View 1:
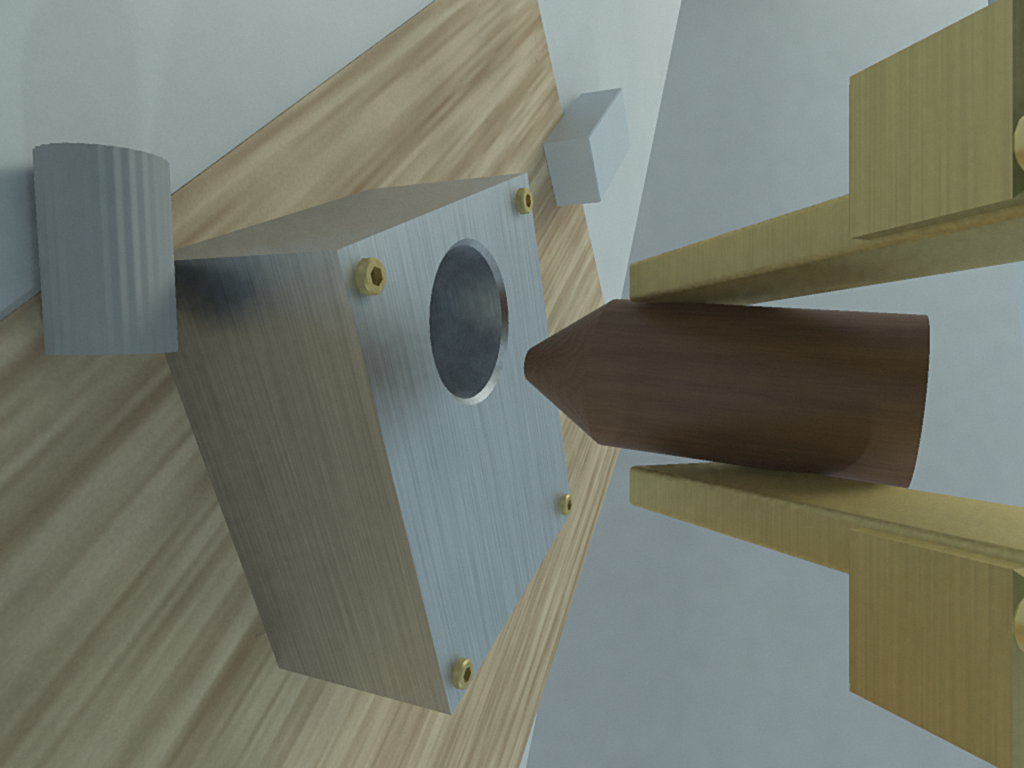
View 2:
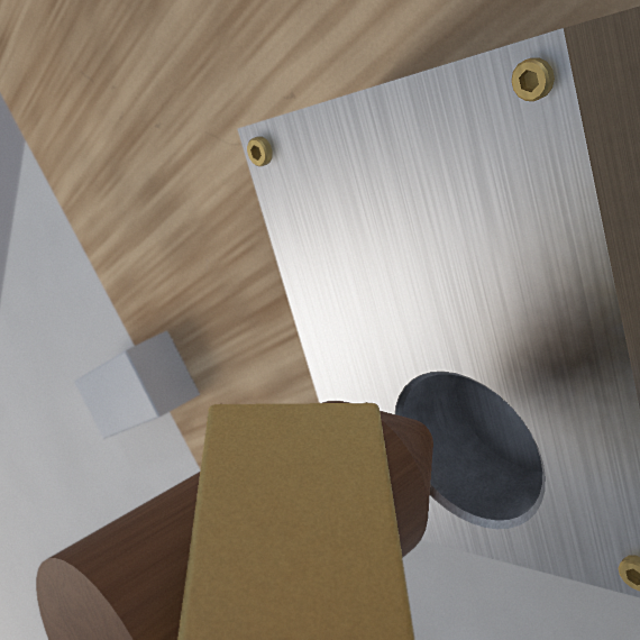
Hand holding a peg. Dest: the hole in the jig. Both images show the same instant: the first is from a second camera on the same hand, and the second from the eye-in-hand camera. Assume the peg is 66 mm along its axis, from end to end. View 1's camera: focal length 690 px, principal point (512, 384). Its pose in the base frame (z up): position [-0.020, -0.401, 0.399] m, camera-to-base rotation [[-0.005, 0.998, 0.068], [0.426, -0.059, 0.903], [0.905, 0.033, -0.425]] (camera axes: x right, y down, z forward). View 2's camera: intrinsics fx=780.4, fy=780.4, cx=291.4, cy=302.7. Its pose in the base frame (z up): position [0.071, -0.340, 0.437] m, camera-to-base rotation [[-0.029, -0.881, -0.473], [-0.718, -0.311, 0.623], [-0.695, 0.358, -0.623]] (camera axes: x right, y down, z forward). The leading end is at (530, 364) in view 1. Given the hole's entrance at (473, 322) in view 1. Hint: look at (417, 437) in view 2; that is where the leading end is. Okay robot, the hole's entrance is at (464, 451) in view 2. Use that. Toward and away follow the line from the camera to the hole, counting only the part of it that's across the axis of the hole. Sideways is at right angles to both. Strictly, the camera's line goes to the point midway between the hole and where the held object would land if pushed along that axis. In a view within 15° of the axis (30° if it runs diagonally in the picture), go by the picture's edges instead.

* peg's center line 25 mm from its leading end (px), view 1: (656, 377)
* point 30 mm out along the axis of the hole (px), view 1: (619, 321)
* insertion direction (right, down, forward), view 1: [-0.90, -0.03, 0.42]
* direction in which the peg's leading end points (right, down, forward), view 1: [-0.90, -0.10, 0.42]
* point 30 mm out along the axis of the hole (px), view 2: (361, 538)
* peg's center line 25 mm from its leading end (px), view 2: (322, 503)
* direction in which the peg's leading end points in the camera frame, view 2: [0.69, -0.30, 0.66]
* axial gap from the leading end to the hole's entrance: 11.2 mm
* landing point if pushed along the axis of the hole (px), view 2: (453, 408)
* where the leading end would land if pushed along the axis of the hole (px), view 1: (480, 363)

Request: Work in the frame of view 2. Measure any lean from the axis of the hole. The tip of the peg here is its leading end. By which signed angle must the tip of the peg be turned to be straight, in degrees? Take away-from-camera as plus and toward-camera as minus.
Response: -4°

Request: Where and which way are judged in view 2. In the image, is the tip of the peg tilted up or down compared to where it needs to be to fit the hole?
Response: down

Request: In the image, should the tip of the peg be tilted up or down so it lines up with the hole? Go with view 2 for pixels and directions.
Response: up

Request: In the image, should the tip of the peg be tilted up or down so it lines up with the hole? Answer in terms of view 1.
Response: down

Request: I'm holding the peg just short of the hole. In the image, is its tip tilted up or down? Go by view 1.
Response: Up

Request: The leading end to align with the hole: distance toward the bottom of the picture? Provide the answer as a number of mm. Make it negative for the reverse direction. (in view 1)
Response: -8.2

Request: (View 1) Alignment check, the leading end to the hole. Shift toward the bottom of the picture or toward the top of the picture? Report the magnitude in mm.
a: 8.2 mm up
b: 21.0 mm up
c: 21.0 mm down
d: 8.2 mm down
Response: a
